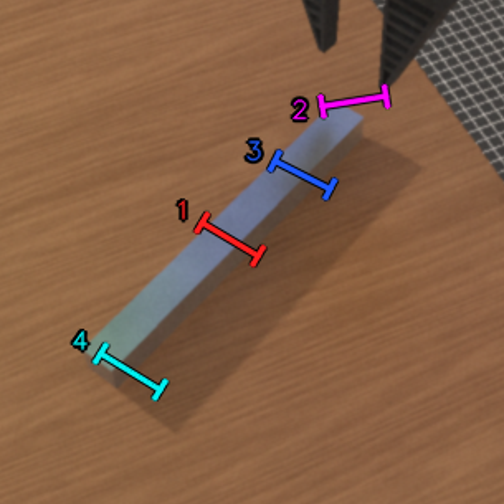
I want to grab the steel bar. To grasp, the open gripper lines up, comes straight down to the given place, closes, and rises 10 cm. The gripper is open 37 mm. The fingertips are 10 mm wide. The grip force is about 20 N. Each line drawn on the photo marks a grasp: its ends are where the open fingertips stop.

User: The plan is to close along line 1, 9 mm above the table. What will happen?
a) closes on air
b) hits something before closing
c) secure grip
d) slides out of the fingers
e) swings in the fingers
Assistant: c
